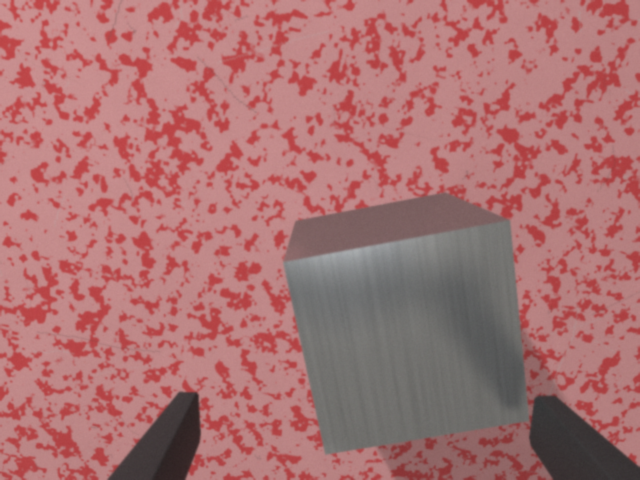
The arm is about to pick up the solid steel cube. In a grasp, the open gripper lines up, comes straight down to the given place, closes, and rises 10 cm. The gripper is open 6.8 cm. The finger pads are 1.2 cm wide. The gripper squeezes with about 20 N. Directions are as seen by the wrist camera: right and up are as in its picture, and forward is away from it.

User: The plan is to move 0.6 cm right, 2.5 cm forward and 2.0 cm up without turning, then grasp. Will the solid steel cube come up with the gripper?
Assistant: Yes.

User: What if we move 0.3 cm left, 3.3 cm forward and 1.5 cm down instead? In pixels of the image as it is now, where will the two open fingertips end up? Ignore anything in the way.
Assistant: [220, 421] and [463, 423]
